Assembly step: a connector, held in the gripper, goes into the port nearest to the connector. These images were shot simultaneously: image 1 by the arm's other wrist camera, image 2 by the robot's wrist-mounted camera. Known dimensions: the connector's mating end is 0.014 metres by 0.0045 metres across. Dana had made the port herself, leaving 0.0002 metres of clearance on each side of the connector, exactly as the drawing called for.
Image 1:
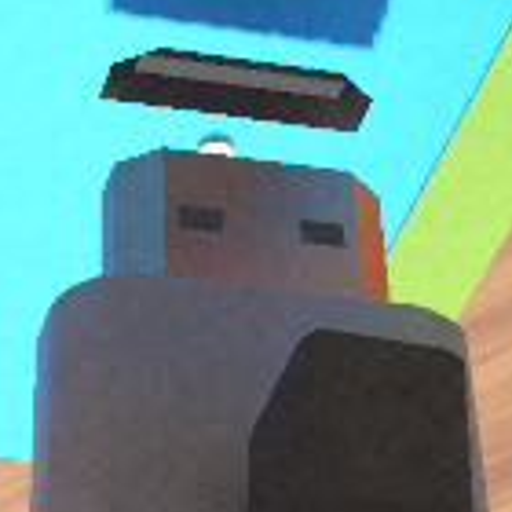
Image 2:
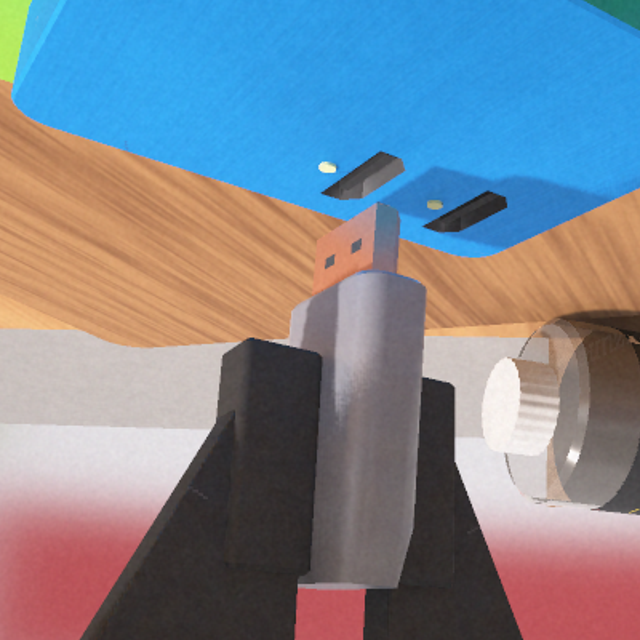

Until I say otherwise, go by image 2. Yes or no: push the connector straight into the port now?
Yes. It's lined up and straight, so slide it straight in.
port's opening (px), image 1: [241, 88]
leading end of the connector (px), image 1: [246, 182]
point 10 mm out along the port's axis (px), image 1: [249, 247]
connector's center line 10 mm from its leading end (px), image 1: [254, 354]
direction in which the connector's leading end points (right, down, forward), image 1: [-0.08, -0.68, 0.73]
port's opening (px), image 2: [366, 179]
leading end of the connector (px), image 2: [362, 225]
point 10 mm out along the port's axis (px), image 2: [359, 256]
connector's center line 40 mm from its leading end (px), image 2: [334, 572]
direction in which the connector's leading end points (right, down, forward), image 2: [0.05, -0.95, 0.30]
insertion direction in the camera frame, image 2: [0.05, -0.95, 0.29]
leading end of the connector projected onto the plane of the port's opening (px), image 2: [366, 179]
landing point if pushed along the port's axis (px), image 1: [241, 88]

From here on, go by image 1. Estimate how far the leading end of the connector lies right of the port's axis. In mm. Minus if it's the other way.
0.0

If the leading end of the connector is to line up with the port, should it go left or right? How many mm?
0.0 mm
